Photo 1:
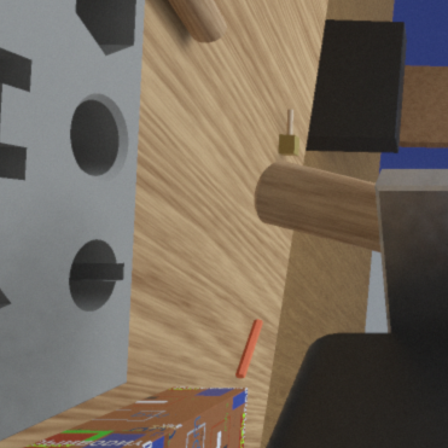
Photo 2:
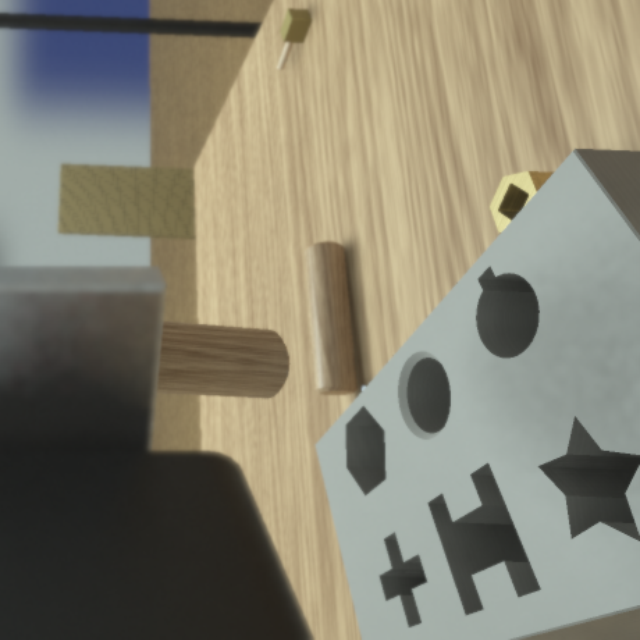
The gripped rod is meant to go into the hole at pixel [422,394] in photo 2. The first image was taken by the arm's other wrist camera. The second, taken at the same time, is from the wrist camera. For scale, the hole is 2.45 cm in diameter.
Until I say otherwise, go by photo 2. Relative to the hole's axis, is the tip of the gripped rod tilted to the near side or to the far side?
Far side
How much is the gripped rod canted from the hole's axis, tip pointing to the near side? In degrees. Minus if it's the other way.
-14
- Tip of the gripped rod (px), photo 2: (272, 364)
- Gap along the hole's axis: 53.9 mm
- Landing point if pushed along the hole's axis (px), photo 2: (449, 371)
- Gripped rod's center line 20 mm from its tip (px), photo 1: (326, 204)
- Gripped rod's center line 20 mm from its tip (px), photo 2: (213, 360)
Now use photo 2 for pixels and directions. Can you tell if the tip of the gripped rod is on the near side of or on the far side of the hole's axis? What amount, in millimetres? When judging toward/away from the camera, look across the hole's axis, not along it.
13.7 mm to the near side
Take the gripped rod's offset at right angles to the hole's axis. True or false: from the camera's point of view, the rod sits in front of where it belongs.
True
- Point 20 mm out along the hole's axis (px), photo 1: (164, 139)
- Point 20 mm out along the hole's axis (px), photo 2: (361, 392)
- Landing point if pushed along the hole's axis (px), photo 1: (98, 186)
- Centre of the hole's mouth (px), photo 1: (101, 138)
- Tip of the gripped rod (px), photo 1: (268, 190)
